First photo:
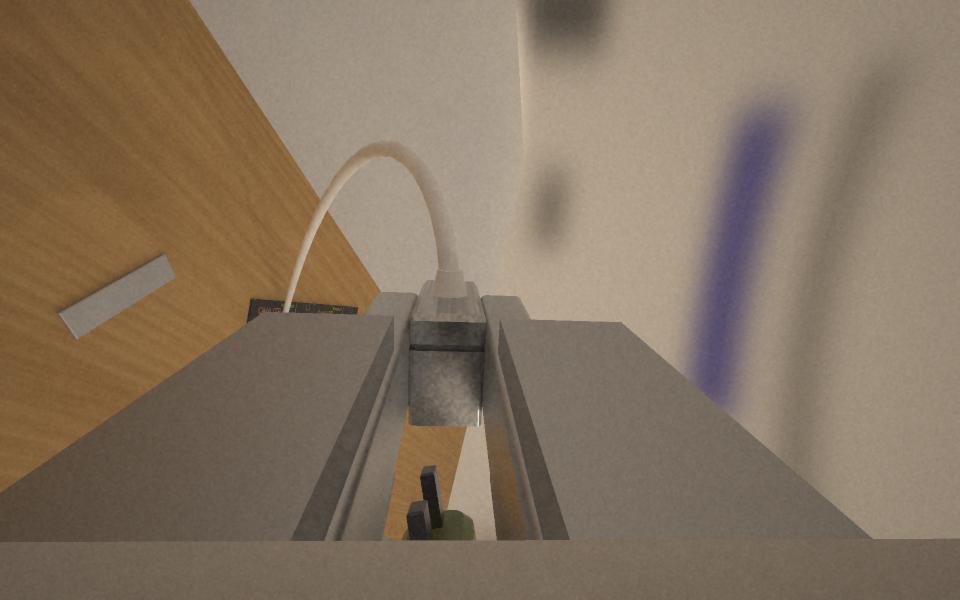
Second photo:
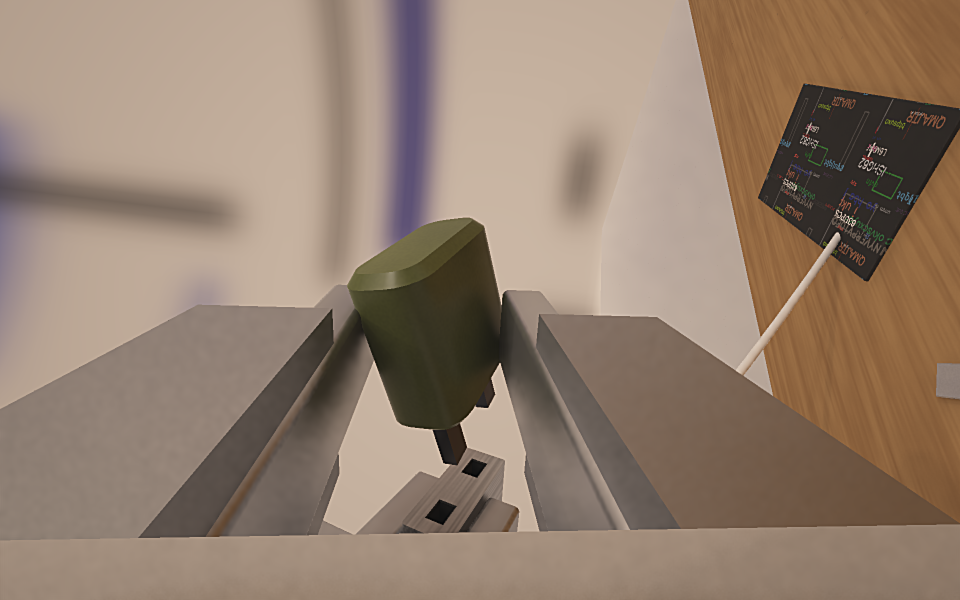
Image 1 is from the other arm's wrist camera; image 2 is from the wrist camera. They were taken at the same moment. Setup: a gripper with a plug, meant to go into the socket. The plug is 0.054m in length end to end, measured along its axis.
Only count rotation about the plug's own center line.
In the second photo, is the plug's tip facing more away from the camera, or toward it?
Away

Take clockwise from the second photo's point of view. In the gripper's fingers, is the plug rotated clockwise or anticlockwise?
Clockwise
